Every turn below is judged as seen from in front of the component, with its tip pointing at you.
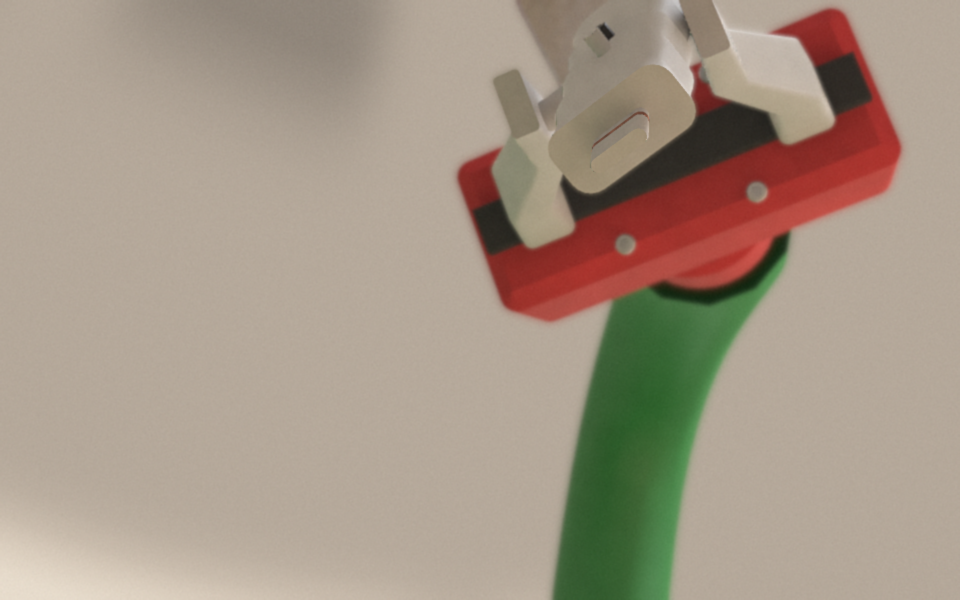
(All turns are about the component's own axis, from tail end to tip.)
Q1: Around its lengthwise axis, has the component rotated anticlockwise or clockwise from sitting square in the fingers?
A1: Anticlockwise

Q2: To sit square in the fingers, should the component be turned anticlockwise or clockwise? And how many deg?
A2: 16° clockwise
